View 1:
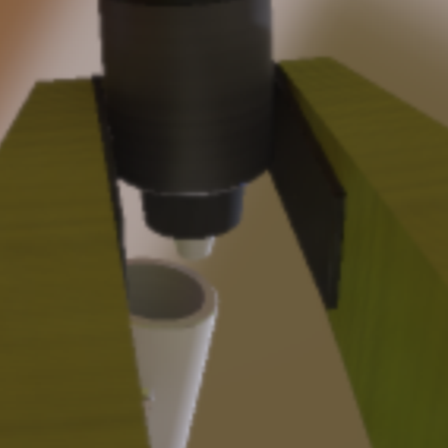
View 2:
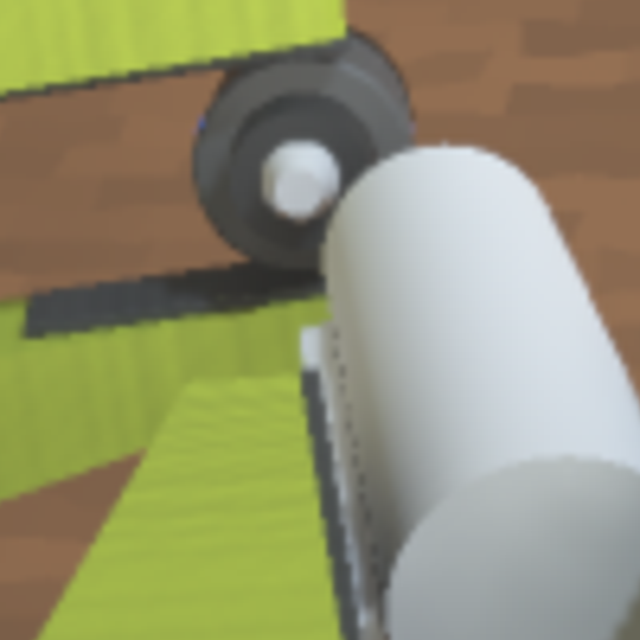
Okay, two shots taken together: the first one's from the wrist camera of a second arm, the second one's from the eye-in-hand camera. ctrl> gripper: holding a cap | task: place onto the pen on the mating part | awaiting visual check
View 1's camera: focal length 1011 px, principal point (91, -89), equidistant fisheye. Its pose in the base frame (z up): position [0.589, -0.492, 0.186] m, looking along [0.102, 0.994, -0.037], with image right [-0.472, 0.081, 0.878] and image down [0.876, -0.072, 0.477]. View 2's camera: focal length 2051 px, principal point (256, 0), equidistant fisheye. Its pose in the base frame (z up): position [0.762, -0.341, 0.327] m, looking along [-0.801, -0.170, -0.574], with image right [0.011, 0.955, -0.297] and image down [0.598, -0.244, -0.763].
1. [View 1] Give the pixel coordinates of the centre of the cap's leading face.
(154, 290)
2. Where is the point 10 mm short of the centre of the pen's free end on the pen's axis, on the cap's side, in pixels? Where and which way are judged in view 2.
(294, 214)
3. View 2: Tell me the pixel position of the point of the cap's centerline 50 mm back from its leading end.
(543, 580)
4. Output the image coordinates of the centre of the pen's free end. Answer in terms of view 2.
(298, 191)
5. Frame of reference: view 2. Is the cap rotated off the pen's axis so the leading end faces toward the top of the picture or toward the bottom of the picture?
Up
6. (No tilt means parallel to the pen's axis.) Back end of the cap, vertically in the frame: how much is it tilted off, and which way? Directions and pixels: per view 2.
10°, down
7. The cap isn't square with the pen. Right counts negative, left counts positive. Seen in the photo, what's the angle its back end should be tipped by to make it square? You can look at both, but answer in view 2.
5°
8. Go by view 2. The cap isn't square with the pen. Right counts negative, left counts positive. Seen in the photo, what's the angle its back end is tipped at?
-5°
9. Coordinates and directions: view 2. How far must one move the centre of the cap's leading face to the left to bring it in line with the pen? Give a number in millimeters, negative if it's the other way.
+11.5
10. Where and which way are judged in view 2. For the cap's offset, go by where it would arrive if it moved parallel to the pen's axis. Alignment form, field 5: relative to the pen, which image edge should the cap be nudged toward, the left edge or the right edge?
Left edge
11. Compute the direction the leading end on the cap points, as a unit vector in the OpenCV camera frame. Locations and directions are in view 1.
[0.12, -0.97, -0.22]
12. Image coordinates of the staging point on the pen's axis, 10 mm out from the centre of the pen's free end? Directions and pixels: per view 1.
(195, 317)
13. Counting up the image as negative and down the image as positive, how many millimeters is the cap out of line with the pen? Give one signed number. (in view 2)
+2.8 mm
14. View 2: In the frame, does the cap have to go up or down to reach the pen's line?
It has to go up in the frame.
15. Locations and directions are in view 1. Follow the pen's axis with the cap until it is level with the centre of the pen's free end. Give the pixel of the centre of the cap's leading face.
(151, 217)
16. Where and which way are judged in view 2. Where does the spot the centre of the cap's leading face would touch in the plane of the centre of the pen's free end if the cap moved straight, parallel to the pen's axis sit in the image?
(434, 224)
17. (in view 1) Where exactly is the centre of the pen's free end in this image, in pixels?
(194, 252)
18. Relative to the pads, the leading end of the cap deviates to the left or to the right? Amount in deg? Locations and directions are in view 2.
0°
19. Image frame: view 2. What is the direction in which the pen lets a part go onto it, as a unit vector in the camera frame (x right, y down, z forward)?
[0.06, -0.09, 0.99]
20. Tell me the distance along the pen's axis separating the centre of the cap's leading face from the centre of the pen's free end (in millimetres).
11.9 mm
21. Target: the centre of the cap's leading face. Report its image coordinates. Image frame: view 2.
(439, 254)
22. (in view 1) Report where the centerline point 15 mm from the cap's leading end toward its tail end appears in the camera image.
(139, 371)
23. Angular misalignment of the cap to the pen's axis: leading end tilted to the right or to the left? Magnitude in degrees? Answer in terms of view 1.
Right, 11°
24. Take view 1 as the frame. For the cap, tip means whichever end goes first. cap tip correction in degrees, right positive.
-11
